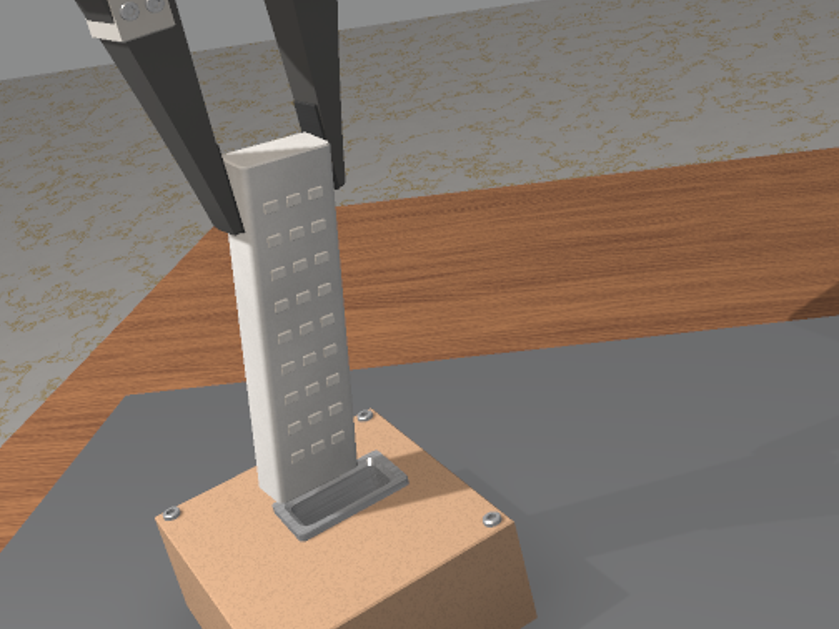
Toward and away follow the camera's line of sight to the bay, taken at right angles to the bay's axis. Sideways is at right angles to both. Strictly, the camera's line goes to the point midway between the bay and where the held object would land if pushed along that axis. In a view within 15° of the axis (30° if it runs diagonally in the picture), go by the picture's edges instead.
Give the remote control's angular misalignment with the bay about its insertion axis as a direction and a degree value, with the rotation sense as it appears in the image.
anticlockwise 8 deg

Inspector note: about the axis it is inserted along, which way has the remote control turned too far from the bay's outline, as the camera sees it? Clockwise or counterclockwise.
counterclockwise

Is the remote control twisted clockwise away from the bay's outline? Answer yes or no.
No

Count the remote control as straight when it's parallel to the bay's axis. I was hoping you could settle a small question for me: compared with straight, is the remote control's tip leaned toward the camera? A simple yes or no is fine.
No

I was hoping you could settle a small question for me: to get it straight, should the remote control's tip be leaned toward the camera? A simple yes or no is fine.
Yes

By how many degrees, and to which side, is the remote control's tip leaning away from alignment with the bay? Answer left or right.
9 degrees, left

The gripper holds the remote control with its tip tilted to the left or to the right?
The tip is tilted to the left.

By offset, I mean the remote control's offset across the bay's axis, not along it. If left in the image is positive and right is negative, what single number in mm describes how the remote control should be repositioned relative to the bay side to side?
-9.0 mm

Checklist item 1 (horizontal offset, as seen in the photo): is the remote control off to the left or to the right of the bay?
Left

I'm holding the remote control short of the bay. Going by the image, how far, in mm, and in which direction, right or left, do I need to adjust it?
9.0 mm, right
